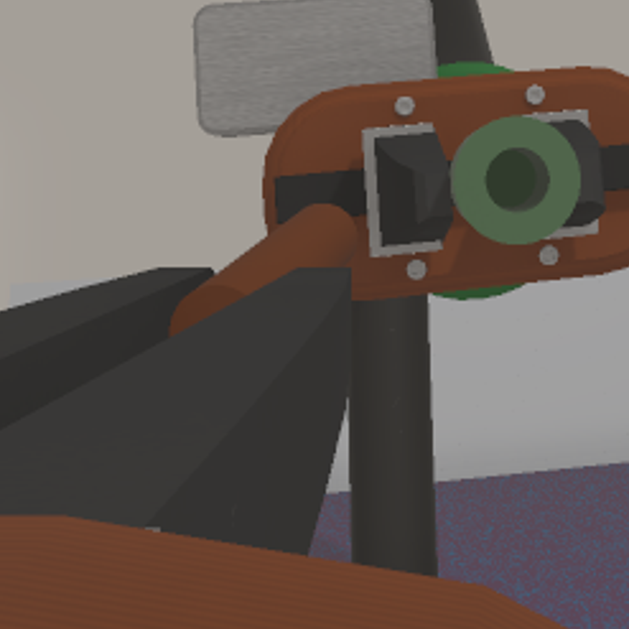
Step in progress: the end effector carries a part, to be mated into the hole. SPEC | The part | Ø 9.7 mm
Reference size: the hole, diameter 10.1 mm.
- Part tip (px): (322,238)
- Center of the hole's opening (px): (517,179)
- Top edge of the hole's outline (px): (517,147)
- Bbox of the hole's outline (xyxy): [485, 147, 549, 212]
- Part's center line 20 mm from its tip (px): (283,273)
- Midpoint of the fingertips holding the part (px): (258,305)
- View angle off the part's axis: 17.9°
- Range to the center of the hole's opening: 19.6 cm
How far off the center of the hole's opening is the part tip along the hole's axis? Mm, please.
Can't tell exactly when looking along the axis: roughly 11 to 31 mm. A side view would help.
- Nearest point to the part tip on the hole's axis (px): (528,181)
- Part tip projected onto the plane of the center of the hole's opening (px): (331,231)
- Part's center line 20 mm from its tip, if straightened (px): (310,247)
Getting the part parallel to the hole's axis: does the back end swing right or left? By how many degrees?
Right, 9.3°
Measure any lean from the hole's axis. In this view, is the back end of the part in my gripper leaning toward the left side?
Yes
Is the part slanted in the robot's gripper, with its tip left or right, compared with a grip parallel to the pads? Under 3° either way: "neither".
neither
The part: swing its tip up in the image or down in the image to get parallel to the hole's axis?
Down
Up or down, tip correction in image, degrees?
Down 8.9°
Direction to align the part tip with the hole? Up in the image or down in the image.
Up
